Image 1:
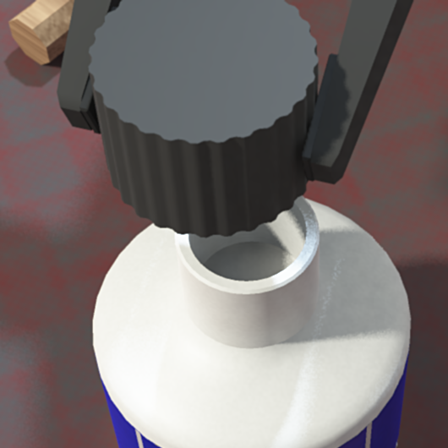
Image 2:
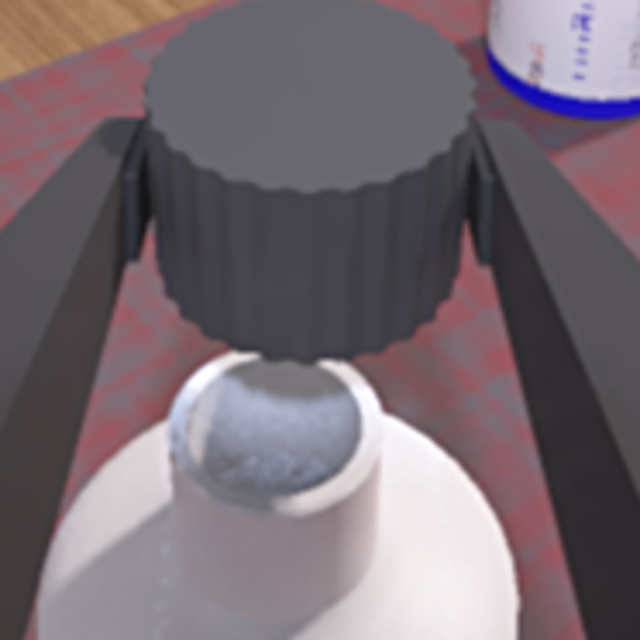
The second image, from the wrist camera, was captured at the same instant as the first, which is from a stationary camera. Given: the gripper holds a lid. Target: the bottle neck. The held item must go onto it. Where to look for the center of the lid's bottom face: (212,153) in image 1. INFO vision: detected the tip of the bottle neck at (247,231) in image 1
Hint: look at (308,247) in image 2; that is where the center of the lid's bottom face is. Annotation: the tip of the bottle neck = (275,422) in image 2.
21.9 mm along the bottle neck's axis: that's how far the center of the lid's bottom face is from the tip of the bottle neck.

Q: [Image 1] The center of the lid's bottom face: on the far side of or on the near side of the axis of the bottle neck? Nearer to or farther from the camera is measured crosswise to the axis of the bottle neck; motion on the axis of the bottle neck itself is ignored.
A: near side

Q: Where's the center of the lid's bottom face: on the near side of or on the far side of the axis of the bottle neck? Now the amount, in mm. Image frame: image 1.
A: 1 mm to the near side

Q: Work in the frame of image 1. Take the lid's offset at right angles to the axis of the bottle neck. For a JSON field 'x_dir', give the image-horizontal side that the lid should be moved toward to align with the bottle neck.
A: right

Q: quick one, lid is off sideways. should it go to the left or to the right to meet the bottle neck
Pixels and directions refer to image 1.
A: to the right

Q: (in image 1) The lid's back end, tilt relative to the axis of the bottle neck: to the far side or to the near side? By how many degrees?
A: 1° to the far side
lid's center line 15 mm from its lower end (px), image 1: (206,81)
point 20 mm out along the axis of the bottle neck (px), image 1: (242,152)
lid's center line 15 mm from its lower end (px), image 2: (309,126)
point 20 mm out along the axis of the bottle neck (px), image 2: (272,281)
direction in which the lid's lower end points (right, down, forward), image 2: [-0.01, 0.85, 0.53]
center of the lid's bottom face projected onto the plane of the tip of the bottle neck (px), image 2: (308,402)
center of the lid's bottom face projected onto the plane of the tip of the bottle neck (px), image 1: (221,240)

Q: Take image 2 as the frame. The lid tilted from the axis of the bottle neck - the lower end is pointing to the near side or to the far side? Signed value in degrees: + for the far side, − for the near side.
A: 1

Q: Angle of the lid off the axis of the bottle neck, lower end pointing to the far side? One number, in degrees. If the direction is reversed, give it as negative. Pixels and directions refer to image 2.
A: 1

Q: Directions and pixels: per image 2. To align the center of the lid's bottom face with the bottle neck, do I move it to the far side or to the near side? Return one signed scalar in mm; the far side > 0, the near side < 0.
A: -3

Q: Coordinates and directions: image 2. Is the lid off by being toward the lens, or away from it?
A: Away from the lens, 3 mm.
